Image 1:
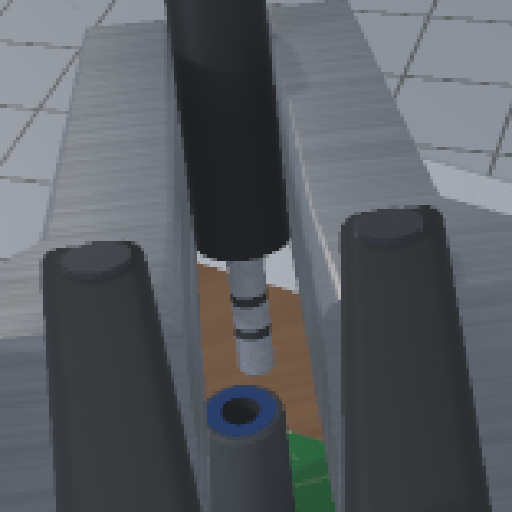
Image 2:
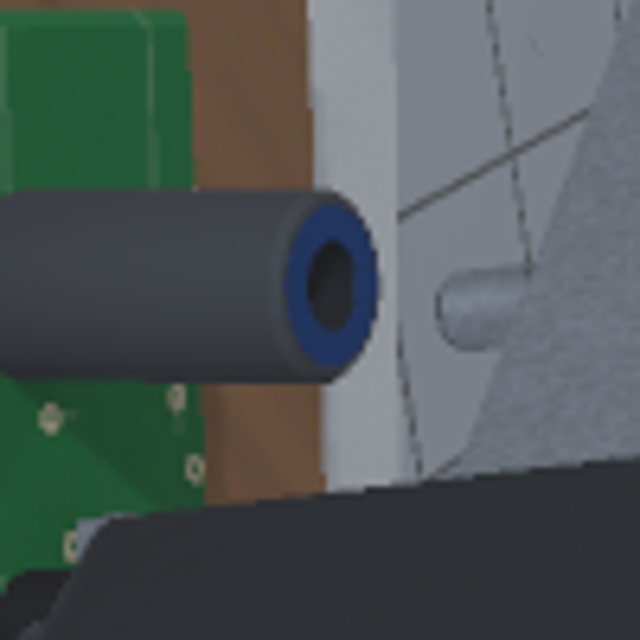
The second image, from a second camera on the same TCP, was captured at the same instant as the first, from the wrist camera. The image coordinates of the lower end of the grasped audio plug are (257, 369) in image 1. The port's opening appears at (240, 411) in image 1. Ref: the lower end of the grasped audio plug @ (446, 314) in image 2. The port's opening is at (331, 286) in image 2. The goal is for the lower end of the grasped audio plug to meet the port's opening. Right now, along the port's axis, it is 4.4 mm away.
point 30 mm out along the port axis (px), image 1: (207, 160)
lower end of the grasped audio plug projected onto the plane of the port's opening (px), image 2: (355, 313)
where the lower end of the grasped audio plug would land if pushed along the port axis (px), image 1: (261, 403)

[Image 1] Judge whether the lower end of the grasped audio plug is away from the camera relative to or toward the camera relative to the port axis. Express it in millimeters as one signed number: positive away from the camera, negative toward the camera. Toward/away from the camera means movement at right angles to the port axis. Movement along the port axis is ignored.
+0.6

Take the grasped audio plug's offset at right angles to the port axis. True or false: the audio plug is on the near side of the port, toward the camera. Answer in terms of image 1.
False

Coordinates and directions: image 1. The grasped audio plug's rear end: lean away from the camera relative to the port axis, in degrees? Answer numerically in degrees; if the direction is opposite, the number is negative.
+12

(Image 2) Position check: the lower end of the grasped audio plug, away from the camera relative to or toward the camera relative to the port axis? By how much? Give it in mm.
away, 1.8 mm

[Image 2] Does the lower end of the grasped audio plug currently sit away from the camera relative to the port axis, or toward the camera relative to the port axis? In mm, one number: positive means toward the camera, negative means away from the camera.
-1.8
